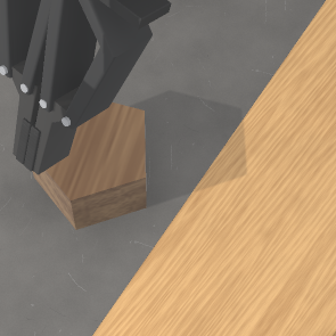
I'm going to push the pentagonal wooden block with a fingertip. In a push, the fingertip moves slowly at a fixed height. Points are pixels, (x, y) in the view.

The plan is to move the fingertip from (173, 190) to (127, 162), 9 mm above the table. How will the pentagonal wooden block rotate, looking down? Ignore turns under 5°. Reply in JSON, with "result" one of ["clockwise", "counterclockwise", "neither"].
{"result": "counterclockwise"}
